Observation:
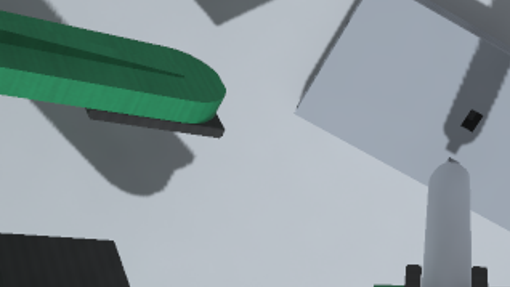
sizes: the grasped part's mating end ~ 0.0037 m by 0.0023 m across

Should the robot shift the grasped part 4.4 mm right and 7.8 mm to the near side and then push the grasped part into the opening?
Yes. It's already straight, so go ahead.
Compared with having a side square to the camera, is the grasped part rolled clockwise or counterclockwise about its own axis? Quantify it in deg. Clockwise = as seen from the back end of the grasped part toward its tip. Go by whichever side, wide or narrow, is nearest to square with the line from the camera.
30° clockwise
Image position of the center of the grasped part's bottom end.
(449, 166)
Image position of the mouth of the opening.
(472, 120)
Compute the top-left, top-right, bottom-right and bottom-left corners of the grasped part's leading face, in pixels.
(449, 156), (459, 162), (449, 177), (439, 171)
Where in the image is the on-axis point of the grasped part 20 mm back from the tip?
(448, 222)
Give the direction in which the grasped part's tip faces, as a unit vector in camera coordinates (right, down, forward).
[0.04, -0.33, 0.94]
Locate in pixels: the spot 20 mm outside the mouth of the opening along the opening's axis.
(473, 169)
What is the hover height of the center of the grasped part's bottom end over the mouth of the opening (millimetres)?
3.9
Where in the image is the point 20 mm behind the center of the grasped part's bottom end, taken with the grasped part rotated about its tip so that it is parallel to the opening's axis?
(448, 221)
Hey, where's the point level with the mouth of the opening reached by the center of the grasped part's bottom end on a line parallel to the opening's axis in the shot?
(449, 157)
